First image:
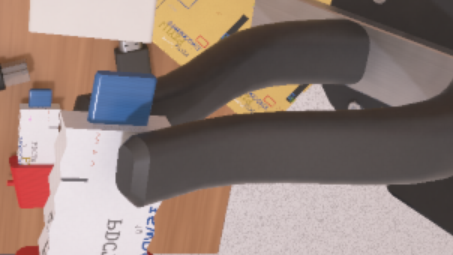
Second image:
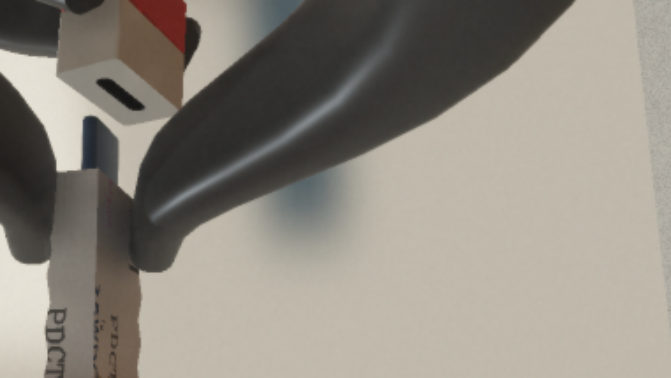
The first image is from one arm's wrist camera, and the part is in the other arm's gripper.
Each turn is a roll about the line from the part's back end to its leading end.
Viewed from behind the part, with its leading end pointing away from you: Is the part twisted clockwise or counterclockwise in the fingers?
counterclockwise

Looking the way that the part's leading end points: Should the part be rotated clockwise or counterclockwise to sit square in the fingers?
clockwise
